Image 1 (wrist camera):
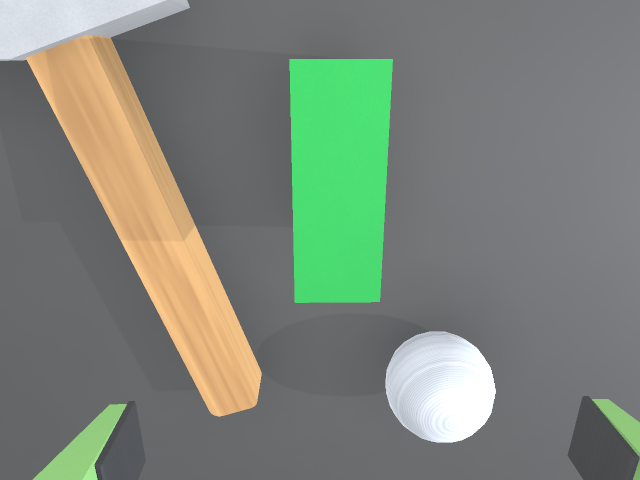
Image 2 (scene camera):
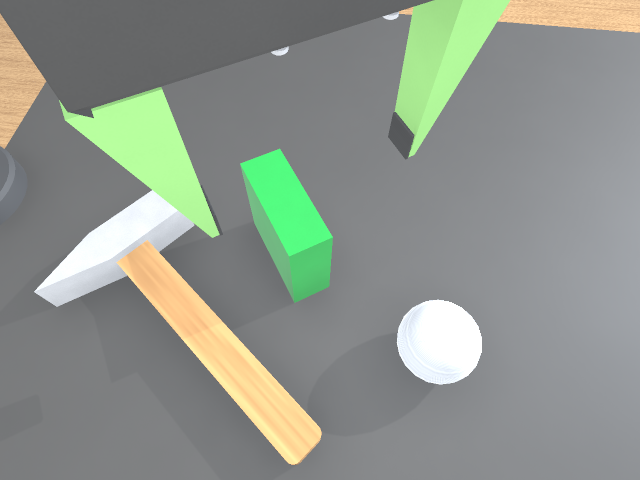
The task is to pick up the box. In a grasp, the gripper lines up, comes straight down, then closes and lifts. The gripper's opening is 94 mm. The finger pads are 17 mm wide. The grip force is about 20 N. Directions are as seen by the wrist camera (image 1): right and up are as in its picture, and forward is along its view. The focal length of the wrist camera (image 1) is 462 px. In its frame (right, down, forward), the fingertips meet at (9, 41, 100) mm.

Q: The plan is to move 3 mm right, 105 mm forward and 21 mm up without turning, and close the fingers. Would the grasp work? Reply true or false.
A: false

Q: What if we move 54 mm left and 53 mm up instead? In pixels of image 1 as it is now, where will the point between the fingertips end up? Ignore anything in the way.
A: (108, 185)

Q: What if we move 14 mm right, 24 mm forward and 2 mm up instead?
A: (402, 385)

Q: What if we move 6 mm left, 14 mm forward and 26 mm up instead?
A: (329, 301)

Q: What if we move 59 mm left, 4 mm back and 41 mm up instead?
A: (76, 241)

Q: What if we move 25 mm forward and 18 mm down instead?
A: (351, 457)

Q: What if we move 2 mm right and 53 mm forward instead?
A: (352, 363)

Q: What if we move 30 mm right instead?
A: (495, 428)
